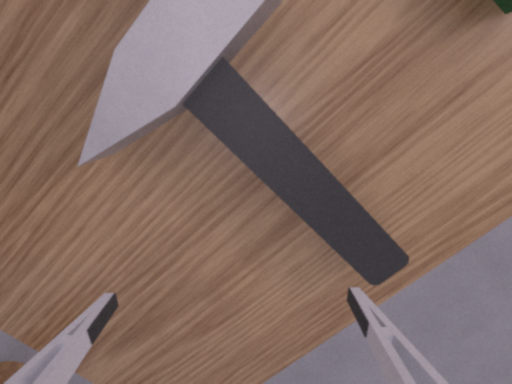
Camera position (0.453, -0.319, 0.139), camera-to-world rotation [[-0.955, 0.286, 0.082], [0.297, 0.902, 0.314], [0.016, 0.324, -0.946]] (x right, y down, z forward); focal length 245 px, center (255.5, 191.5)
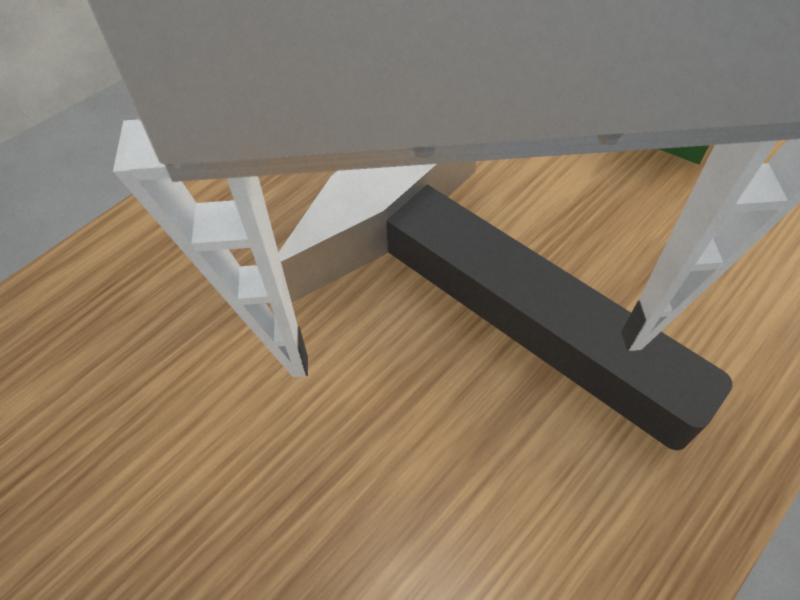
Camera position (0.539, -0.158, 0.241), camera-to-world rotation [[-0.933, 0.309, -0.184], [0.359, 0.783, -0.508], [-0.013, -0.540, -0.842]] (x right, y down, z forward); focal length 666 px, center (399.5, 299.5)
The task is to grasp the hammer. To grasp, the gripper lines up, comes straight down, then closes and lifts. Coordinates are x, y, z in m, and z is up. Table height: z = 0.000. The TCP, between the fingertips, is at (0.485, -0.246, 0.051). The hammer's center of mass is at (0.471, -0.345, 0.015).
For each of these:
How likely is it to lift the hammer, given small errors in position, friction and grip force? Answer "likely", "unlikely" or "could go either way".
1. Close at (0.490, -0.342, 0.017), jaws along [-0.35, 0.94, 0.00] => likely
